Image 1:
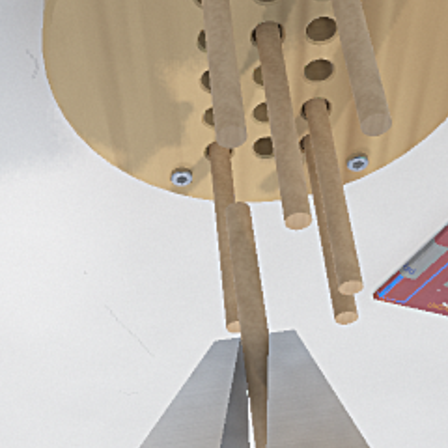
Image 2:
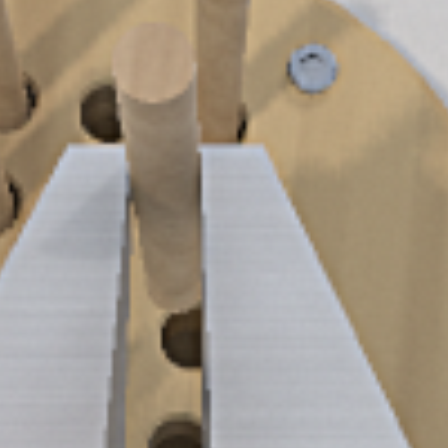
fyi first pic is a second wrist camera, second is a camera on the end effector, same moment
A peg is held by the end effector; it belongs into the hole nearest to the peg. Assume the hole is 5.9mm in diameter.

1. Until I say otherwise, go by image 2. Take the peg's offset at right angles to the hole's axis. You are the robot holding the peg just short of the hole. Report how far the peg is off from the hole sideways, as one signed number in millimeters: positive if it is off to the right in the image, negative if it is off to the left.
-1 mm
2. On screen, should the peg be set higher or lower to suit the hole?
higher
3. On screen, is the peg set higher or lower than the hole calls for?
lower
